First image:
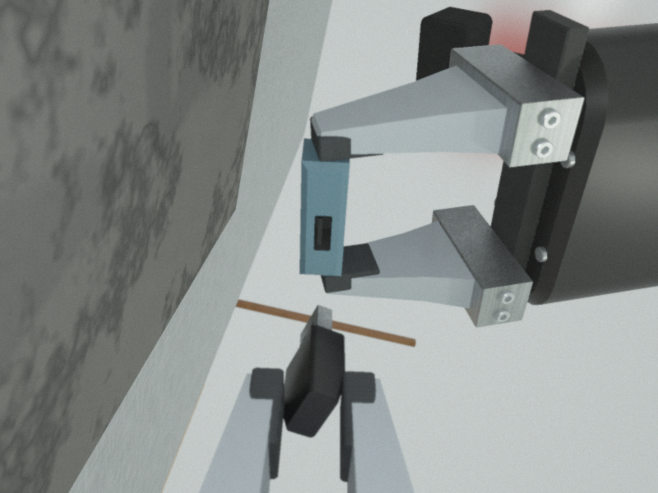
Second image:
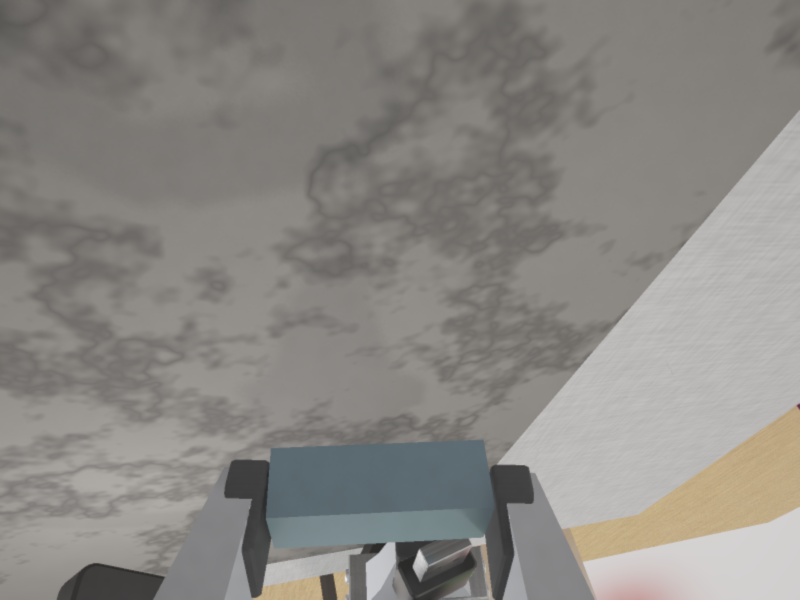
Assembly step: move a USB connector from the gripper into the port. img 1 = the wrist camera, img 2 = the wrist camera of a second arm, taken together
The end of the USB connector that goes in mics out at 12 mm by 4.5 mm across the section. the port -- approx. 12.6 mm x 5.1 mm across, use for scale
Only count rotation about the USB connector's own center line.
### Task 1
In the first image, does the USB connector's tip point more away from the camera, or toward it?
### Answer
Away

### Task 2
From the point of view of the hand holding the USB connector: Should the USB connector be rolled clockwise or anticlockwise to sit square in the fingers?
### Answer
Anticlockwise

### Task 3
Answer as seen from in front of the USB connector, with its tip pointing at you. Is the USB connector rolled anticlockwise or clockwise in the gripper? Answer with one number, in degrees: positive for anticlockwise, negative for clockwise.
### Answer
+22

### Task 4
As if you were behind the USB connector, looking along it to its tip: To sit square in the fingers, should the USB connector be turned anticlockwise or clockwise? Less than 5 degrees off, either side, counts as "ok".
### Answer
Anticlockwise

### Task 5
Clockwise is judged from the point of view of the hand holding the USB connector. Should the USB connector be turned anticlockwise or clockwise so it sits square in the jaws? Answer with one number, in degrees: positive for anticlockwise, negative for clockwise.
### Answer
+22
